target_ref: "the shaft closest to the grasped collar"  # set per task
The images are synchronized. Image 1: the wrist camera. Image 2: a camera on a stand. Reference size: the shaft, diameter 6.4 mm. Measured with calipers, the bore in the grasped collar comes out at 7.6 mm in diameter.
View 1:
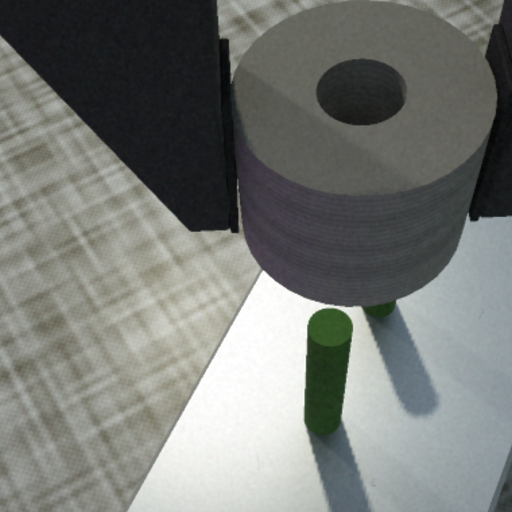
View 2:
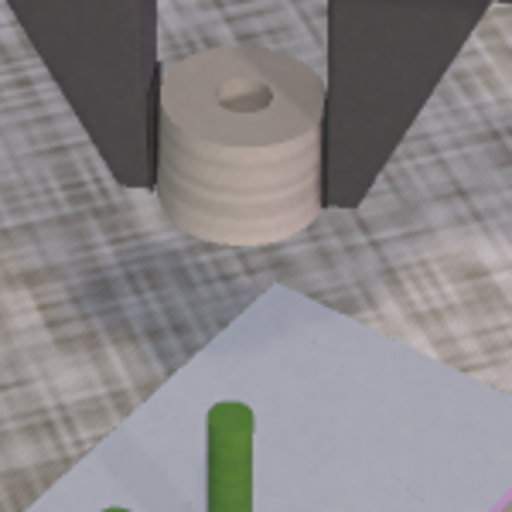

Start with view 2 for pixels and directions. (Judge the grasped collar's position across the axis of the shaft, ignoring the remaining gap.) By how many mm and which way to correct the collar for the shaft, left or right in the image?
0.9 mm left
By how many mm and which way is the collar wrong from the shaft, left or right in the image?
0.9 mm right
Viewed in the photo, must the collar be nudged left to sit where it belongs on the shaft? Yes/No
Yes
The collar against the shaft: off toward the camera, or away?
away
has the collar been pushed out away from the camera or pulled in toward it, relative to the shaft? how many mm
pushed out away from the camera, 7.2 mm
